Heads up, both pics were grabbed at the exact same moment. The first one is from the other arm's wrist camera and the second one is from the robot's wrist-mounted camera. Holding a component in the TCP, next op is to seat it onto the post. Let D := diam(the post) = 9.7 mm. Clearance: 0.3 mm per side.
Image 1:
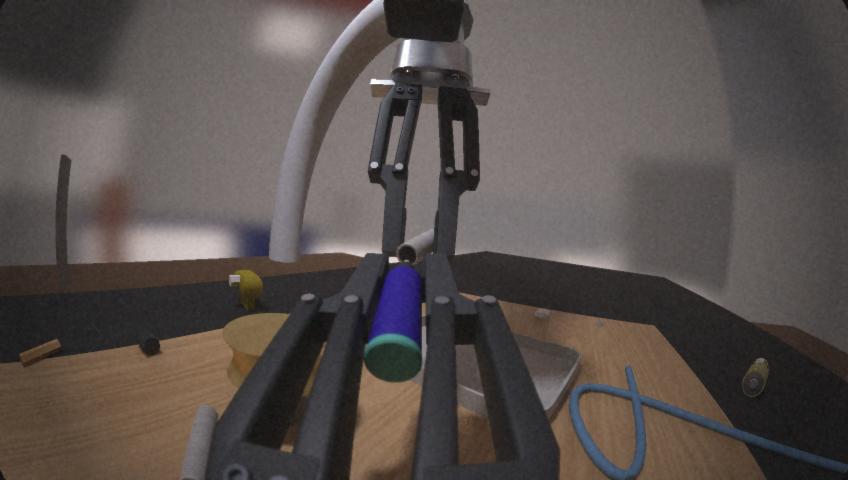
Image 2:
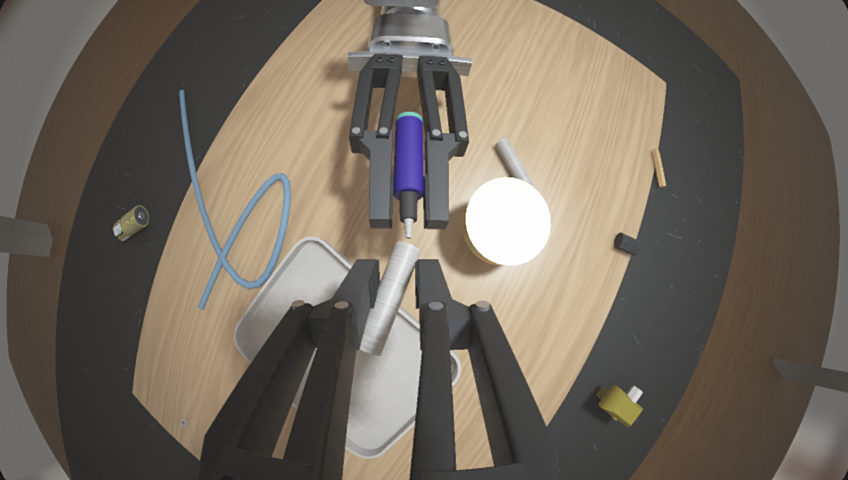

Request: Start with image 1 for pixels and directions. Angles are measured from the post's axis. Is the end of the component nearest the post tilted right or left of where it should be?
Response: left
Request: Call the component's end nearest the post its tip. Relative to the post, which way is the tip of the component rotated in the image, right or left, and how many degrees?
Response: Left, 21.5 degrees
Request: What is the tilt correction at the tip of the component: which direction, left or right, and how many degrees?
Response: Right, 21.5°
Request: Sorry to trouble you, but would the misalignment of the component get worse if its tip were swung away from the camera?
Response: No
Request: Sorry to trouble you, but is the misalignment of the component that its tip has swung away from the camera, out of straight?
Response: No
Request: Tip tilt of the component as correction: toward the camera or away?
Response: As correction, the tip should be tilted 1.6° away from the camera.
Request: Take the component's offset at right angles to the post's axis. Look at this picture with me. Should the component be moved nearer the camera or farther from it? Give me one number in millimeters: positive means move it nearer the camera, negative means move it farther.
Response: -1.8 mm
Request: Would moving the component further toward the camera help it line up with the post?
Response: No
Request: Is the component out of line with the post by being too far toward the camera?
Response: Yes
